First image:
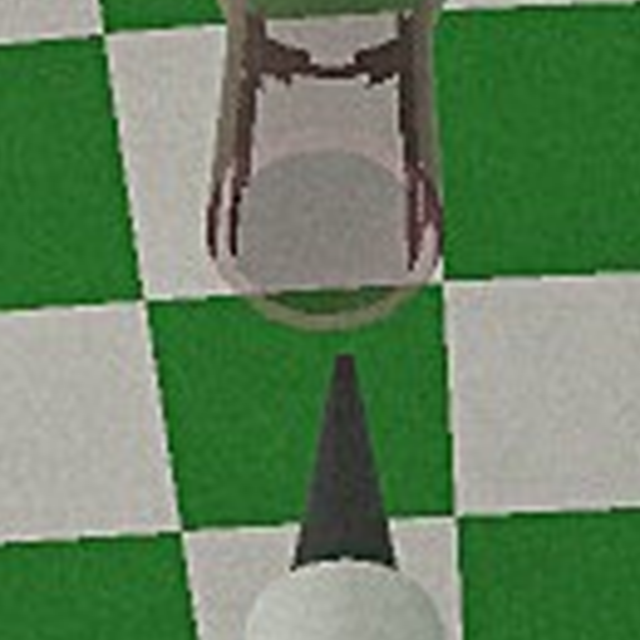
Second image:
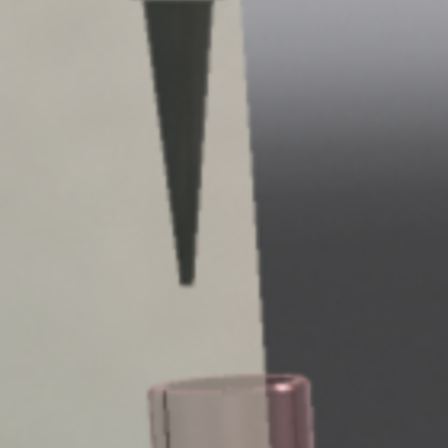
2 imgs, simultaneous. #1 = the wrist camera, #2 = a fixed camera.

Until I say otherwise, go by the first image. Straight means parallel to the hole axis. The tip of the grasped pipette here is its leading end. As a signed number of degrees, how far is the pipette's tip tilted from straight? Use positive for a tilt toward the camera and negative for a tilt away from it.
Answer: -4°

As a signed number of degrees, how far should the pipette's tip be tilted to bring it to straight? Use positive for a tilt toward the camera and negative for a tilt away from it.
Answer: +4°

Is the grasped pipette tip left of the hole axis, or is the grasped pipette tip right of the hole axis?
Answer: right

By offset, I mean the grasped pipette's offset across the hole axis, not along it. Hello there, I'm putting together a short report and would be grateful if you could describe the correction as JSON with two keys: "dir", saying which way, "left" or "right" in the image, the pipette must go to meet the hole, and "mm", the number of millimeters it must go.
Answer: {"dir": "left", "mm": 1}

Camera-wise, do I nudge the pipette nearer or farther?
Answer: nearer

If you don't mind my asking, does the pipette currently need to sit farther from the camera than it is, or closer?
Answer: closer
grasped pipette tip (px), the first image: (344, 362)
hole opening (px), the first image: (325, 233)
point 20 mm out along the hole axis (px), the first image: (321, 392)
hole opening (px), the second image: (228, 382)
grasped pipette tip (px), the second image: (187, 285)
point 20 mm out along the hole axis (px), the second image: (215, 196)
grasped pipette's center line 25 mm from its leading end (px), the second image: (179, 50)
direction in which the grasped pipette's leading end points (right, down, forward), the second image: [-0.01, 0.98, 0.20]
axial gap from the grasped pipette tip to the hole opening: 11 mm
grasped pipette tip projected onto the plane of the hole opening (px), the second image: (193, 382)
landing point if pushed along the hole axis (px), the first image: (345, 281)

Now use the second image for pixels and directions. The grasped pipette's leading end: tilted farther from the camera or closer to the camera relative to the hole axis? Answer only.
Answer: farther

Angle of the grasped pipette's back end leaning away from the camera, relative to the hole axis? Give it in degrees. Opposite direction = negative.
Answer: -3
